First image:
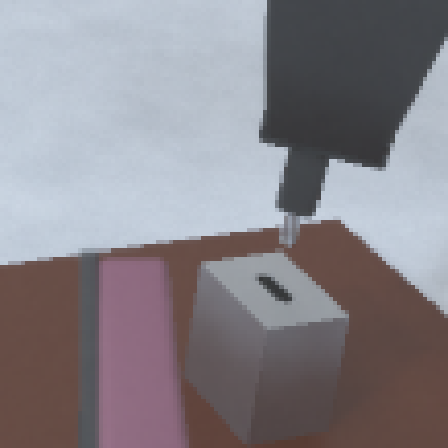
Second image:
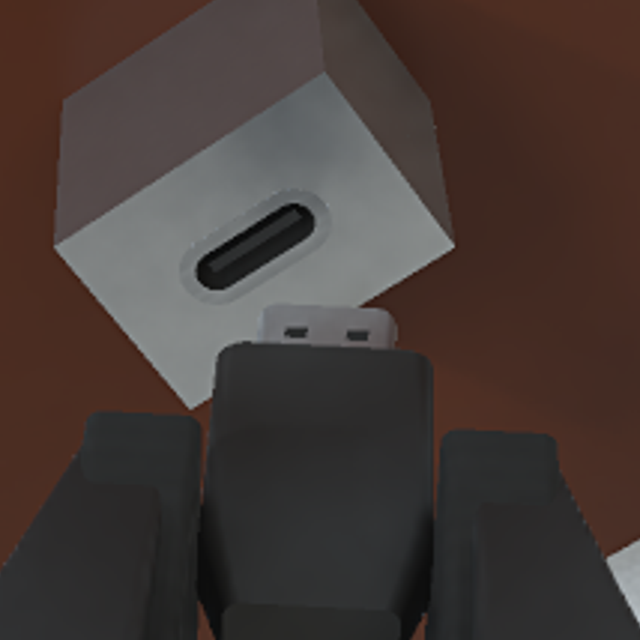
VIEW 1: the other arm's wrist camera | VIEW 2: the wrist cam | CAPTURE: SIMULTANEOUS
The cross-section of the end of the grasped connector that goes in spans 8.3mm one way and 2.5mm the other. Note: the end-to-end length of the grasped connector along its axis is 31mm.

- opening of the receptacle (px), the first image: (274, 288)
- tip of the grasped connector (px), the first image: (289, 232)
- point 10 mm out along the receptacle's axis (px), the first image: (284, 232)
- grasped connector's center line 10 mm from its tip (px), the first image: (302, 178)
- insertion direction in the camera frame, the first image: [-0.12, 0.92, 0.38]
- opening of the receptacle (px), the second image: (255, 247)
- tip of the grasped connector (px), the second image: (327, 321)
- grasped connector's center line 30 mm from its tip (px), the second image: (311, 633)
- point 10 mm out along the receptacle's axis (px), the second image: (259, 327)
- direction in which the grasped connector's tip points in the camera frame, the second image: [0.05, -0.63, 0.78]
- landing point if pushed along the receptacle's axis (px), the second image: (321, 258)
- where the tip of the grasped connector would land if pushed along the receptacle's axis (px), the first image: (281, 276)
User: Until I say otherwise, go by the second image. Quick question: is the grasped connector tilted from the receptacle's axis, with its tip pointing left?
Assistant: no
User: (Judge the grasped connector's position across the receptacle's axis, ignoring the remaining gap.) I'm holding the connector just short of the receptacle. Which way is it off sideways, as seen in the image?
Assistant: Right.
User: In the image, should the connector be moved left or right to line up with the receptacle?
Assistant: Left
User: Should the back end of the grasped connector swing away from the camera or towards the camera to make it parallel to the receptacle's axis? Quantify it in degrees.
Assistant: towards, 3°
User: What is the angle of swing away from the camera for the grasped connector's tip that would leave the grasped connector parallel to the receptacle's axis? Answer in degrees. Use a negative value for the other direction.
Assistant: +3
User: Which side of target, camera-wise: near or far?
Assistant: Far.
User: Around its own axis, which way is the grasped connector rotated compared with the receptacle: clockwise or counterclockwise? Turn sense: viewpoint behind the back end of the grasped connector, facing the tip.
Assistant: clockwise
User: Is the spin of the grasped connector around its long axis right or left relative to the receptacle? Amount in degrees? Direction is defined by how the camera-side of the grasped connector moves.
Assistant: right, 36°
